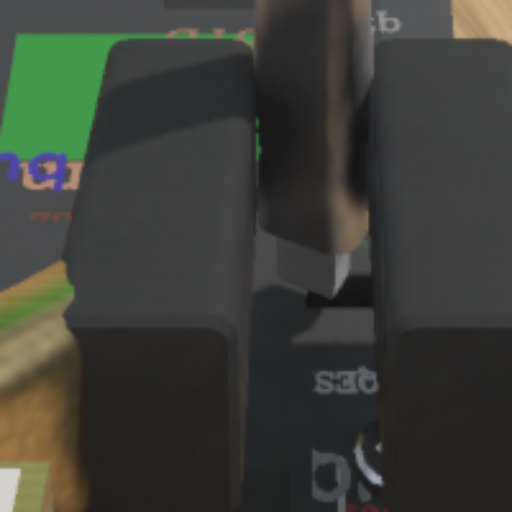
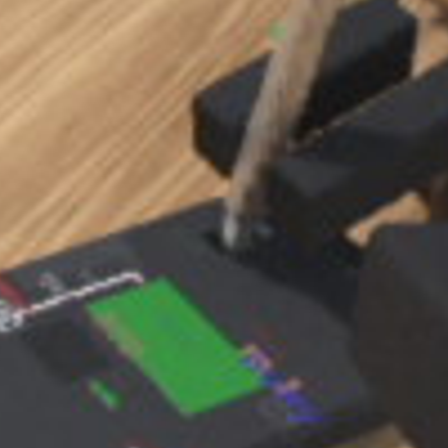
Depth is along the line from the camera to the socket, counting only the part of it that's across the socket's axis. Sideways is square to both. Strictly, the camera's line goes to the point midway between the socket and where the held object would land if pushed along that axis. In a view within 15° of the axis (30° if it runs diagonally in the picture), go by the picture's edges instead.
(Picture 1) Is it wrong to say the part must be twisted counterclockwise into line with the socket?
No
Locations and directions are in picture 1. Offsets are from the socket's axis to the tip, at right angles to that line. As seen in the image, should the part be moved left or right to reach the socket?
Right
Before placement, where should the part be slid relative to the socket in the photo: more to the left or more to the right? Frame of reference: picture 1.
It should be slid more to the right.
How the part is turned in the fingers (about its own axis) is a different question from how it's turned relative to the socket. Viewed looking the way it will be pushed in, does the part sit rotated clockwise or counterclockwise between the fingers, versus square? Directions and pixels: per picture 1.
clockwise
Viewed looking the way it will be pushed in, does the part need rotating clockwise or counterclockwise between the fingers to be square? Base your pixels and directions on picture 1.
counterclockwise
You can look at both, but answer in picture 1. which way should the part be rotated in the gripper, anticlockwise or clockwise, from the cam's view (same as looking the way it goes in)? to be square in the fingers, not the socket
anticlockwise
